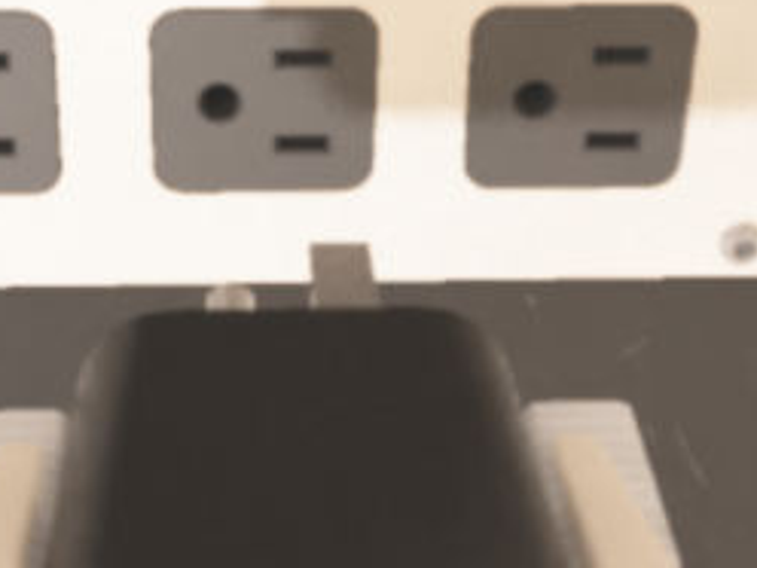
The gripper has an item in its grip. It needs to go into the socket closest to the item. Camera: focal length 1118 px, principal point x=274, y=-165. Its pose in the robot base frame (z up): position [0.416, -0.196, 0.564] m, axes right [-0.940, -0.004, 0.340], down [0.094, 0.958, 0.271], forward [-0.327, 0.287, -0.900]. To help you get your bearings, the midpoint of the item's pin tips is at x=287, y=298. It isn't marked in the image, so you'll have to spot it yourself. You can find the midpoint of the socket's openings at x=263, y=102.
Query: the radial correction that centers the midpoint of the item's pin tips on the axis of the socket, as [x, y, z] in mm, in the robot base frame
[1.8, -2.6, -0.6]

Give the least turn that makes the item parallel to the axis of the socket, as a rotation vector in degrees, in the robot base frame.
[0, 0, 0]

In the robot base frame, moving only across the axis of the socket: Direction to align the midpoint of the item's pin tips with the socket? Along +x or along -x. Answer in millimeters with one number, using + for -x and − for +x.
-1.8

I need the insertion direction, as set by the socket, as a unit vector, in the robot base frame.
[-0.32, 0.00, -0.95]

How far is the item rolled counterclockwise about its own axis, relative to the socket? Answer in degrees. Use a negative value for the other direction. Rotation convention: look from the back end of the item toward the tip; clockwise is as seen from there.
0

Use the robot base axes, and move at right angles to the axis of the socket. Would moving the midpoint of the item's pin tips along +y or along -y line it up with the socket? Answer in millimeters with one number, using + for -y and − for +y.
2.6

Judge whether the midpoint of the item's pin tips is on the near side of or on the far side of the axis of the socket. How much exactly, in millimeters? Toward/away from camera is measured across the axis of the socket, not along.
2.6 mm to the far side
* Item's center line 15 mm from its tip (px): x=293, y=412
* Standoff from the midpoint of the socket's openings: 34.7 mm
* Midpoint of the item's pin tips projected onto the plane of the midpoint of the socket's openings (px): x=278, y=119
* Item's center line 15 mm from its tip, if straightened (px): x=293, y=412
